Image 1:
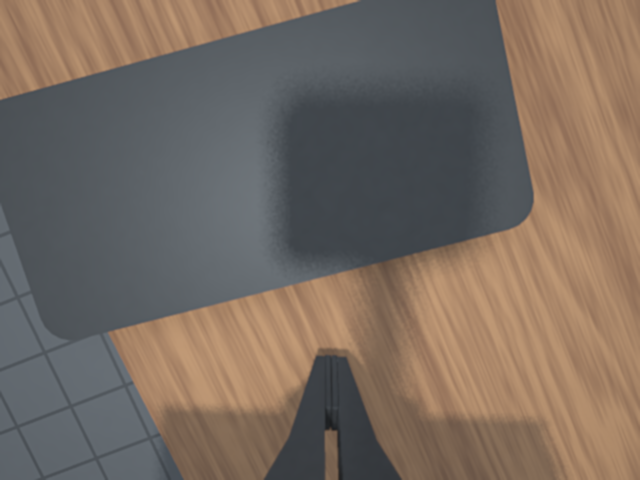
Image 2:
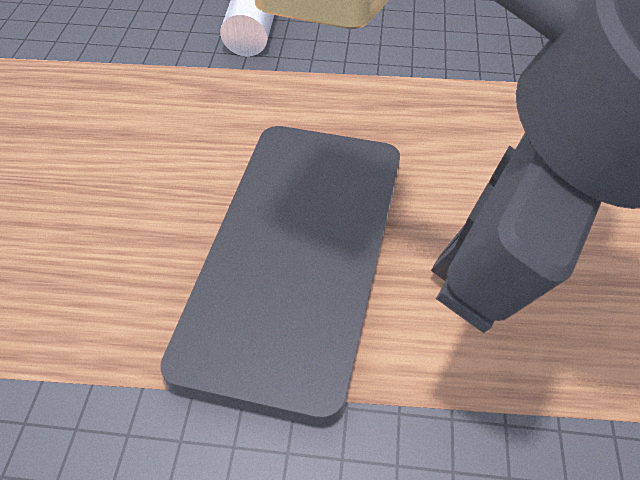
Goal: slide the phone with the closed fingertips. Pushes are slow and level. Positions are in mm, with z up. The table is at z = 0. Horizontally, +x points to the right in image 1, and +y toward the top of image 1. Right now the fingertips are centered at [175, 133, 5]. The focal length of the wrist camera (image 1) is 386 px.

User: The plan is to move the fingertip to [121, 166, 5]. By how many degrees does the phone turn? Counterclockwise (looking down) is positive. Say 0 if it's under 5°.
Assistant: -13
